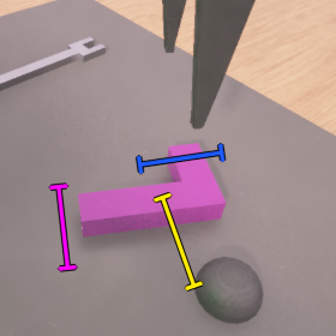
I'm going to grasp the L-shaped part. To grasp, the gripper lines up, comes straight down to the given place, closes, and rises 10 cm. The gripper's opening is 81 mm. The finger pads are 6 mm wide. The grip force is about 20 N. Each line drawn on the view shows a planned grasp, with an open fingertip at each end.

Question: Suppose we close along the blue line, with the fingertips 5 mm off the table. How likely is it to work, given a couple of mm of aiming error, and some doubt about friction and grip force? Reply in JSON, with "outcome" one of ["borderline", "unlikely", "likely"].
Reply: {"outcome": "likely"}
